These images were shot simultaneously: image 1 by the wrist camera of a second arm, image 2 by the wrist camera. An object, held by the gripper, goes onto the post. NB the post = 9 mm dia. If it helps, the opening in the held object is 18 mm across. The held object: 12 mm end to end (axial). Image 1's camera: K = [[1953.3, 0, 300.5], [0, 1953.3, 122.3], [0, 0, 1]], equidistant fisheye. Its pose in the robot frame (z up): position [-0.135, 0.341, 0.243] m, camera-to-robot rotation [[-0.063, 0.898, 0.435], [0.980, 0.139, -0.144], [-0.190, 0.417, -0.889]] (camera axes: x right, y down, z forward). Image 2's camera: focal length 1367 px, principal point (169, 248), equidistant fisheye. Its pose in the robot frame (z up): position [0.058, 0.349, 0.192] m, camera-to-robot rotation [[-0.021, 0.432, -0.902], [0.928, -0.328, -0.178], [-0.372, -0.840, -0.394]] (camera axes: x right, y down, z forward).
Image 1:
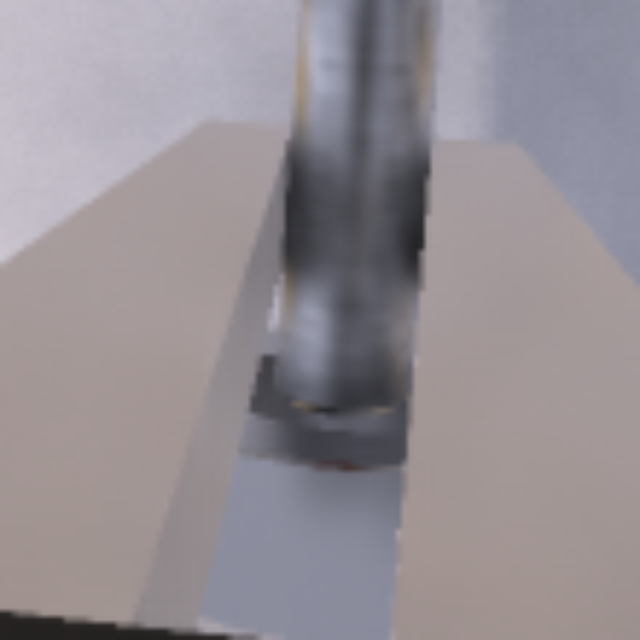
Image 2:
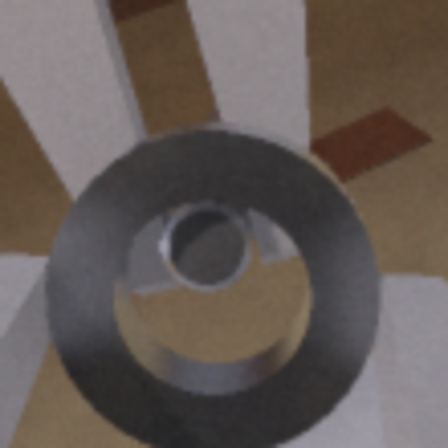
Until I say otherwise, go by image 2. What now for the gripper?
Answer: It's lined up and straight, so guide it straight on.
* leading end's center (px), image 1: (349, 389)
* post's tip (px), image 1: (342, 398)
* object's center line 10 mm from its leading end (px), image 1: (339, 528)
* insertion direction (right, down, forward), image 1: [0.07, -0.98, -0.17]
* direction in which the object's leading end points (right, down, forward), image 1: [0.06, -0.98, -0.17]
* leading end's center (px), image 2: (217, 275)
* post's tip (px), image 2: (206, 247)
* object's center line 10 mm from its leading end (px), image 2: (212, 295)
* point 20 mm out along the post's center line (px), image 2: (194, 289)
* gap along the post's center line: 0 mm
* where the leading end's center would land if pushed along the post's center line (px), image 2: (217, 274)
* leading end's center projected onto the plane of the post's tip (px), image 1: (350, 385)
